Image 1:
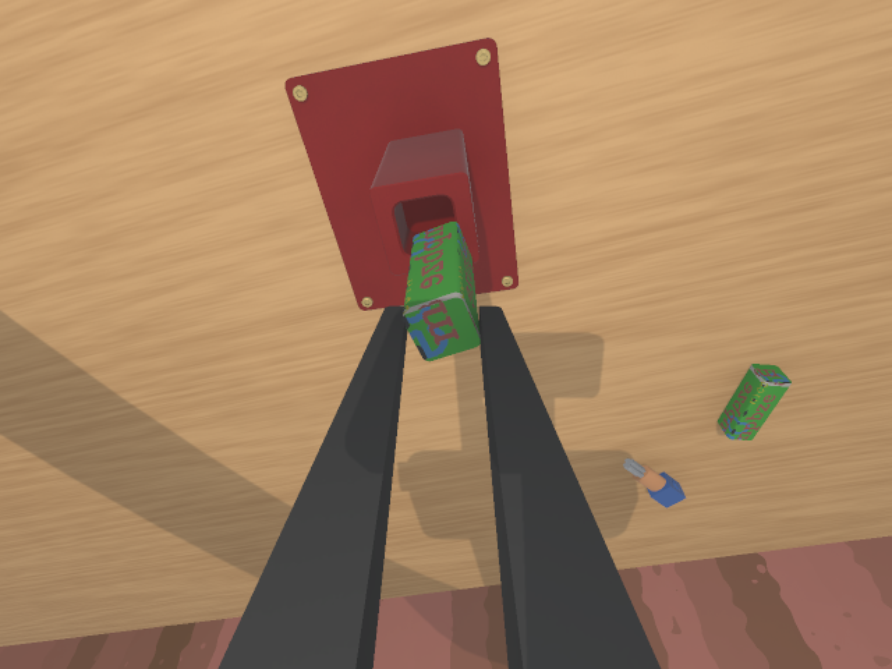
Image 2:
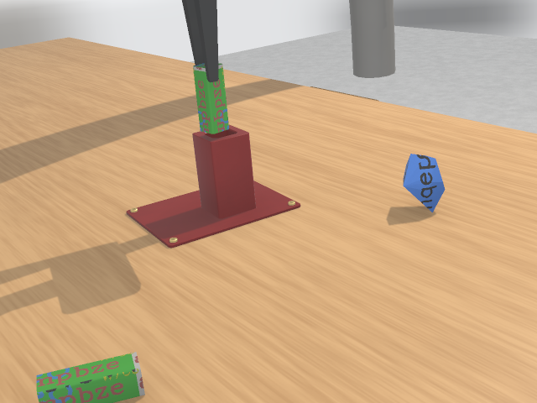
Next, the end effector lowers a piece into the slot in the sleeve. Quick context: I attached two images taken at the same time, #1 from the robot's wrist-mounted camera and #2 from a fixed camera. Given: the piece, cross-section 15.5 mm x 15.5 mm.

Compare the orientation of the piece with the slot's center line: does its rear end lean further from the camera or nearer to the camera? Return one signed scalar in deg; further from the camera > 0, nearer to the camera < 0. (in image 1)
0

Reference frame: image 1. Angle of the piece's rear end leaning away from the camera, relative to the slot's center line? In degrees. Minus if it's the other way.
0

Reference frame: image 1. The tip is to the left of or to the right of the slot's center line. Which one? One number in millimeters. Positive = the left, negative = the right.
-5.5

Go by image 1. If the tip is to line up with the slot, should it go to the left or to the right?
left

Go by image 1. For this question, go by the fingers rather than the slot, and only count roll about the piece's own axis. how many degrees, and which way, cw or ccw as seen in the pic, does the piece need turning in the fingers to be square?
22° cw

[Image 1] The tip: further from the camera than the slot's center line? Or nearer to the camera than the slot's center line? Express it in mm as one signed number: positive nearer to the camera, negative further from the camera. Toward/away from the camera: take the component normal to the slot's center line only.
-5.1

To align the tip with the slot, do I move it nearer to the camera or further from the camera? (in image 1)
nearer

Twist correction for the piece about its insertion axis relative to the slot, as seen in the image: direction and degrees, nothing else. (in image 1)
clockwise 12°
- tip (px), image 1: (442, 249)
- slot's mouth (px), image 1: (426, 227)
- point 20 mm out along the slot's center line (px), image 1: (424, 255)
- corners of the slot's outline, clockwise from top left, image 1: (391, 204), (450, 194), (459, 249), (404, 258)
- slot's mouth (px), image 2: (220, 132)
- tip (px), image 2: (214, 129)
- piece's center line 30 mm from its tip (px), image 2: (210, 87)
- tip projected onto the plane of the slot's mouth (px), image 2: (215, 136)
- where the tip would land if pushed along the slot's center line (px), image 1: (442, 243)

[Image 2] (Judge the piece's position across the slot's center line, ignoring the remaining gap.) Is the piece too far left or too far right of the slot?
left
